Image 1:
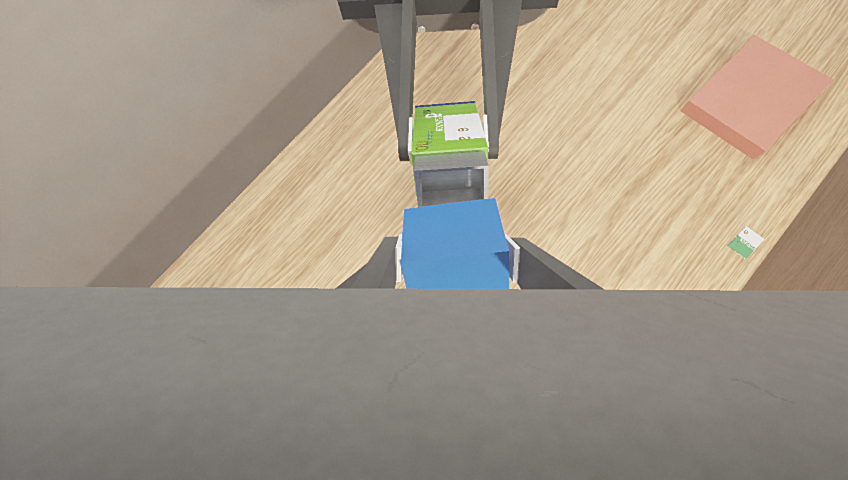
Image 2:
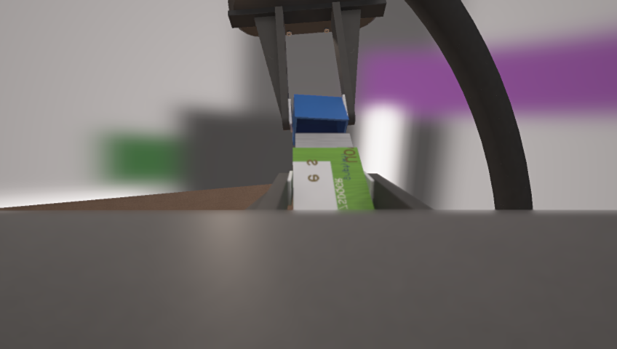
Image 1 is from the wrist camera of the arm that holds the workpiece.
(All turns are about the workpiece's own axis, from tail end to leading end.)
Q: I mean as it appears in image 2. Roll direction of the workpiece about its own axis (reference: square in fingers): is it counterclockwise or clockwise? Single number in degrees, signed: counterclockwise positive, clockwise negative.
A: -8.6
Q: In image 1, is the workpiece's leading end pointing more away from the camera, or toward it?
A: away
